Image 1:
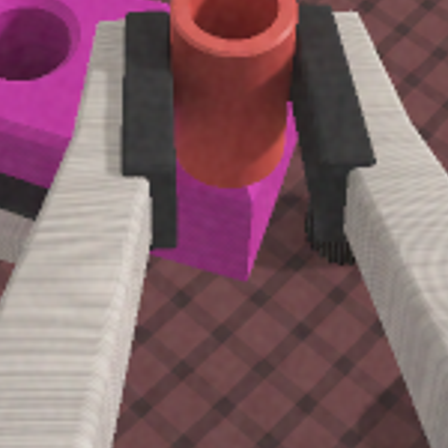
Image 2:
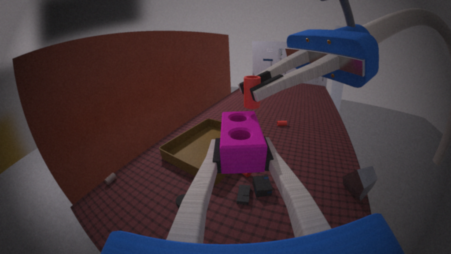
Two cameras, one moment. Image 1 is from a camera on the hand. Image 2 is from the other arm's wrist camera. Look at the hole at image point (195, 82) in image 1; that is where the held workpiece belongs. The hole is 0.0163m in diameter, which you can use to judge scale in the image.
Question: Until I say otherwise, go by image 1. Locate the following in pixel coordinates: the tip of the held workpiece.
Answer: [228, 142]
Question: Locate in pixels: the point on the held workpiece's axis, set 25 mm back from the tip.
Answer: [233, 27]
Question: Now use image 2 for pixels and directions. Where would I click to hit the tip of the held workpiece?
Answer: [252, 106]
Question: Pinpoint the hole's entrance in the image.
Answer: [238, 117]
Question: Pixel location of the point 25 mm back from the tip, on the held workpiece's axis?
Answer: [252, 81]
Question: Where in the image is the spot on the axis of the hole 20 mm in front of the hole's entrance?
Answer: [238, 96]
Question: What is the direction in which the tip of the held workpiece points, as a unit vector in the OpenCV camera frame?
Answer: [0.05, 0.89, 0.45]
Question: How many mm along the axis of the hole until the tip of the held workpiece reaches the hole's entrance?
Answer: 6.9 mm
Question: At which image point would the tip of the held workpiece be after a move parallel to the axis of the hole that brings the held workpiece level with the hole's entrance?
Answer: [251, 112]
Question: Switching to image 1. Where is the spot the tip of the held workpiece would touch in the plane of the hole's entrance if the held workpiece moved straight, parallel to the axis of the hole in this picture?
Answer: [227, 169]
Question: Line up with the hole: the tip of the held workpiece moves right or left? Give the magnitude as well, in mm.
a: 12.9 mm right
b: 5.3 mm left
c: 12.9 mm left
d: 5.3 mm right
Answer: b
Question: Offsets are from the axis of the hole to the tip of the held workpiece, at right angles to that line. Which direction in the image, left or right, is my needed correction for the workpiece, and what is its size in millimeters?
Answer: Left, 5.3 mm
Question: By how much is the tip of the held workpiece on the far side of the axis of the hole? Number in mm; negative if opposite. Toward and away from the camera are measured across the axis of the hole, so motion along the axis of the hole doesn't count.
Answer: -16.6
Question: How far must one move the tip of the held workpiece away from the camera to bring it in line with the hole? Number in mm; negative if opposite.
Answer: 16.6
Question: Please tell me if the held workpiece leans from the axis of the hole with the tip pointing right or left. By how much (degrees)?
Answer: 0°
